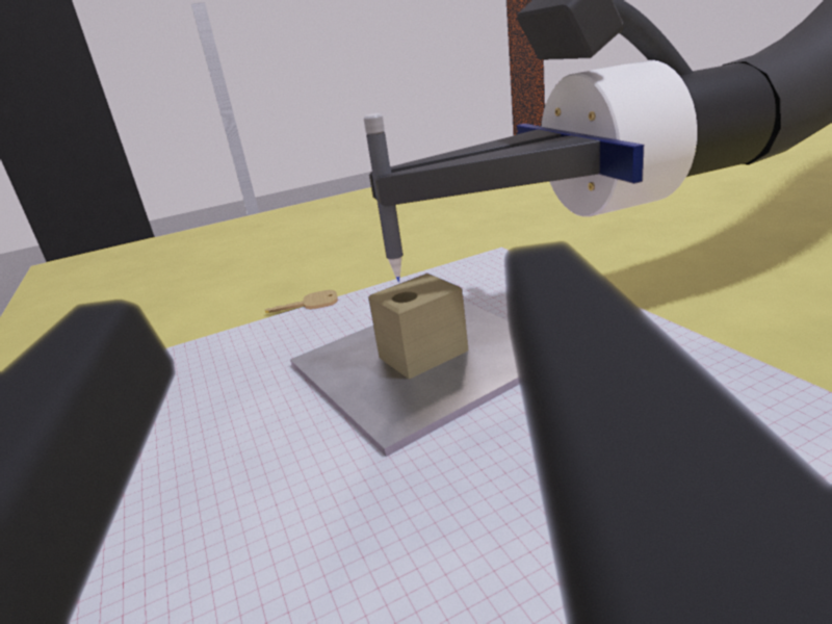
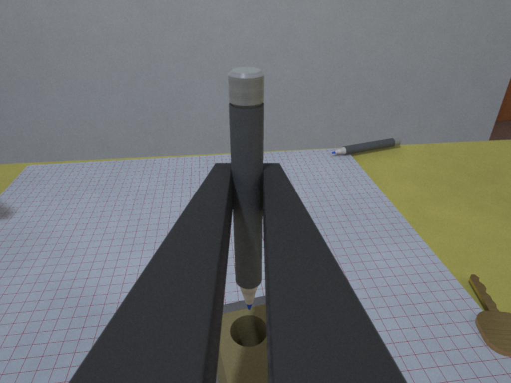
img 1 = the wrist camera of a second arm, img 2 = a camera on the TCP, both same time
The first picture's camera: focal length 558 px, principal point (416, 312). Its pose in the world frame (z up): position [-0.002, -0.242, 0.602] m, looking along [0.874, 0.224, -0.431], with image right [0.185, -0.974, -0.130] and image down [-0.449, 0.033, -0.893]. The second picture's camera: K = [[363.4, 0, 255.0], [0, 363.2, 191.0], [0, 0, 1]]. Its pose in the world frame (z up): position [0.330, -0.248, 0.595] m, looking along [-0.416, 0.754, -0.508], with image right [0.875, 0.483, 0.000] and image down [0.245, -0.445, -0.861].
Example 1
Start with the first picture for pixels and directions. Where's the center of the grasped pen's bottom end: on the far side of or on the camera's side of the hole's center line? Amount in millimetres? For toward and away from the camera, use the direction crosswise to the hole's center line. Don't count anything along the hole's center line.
0 mm
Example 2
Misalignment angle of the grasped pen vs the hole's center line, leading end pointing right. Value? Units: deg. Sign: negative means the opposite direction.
0
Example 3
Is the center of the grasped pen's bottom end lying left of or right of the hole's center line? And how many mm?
left, 2 mm
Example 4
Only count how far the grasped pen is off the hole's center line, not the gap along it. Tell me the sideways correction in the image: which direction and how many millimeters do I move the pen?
Right, 2 mm
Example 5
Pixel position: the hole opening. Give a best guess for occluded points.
(404, 297)
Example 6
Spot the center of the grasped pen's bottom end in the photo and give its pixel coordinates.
(398, 282)
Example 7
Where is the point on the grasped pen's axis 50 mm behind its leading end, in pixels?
(385, 195)
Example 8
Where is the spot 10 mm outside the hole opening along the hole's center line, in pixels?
(402, 281)
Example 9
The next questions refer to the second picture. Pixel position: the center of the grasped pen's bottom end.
(249, 308)
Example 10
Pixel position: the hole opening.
(248, 330)
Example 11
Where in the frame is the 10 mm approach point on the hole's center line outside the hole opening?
(248, 312)
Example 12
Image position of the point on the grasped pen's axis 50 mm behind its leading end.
(247, 200)
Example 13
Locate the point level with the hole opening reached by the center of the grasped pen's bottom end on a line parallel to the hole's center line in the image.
(249, 325)
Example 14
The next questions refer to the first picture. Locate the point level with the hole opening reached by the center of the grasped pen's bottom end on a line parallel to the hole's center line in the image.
(401, 298)
